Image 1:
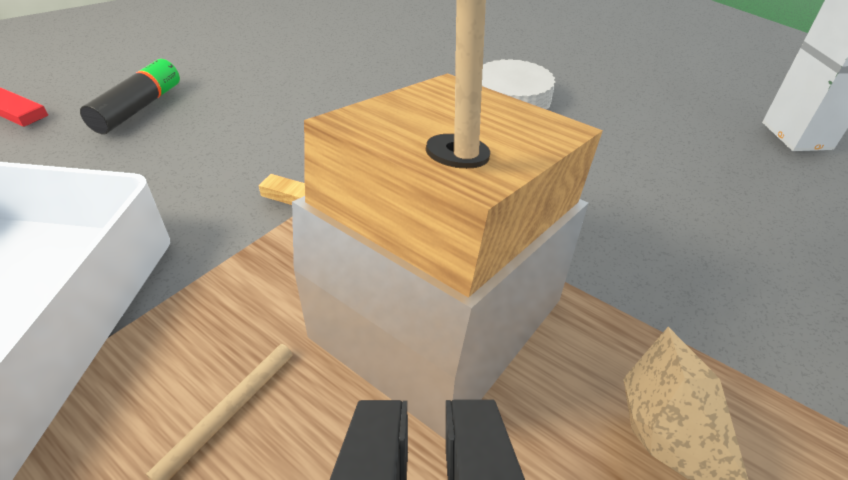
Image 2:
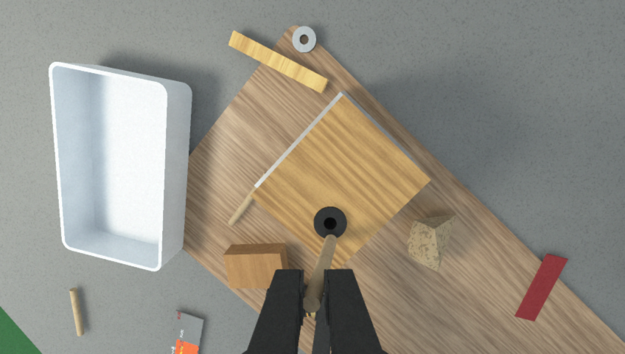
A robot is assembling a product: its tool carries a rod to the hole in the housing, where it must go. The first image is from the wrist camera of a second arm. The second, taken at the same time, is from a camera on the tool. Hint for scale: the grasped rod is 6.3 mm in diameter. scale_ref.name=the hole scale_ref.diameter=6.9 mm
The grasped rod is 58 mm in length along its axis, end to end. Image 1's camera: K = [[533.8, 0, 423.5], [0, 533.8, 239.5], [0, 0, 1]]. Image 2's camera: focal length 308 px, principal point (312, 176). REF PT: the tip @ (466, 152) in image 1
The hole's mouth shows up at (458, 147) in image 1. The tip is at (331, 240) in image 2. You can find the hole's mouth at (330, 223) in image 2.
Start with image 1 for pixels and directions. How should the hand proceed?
Tilt the rod's rear end 8° to the right and 2° further from the camera, pivoting on its tip. Move the rod 2 mm to the left and 8 mm further from the camera. Then slide it straight in.
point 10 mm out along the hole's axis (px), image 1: (464, 112)
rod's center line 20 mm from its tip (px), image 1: (468, 75)
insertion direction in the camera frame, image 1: [-0.12, 0.81, 0.58]
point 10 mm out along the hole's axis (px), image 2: (330, 230)
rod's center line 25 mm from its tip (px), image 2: (324, 261)
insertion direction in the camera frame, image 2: [0.03, -0.17, 0.98]
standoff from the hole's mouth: 3 mm
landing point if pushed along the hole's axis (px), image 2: (330, 238)
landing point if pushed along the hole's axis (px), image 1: (464, 161)
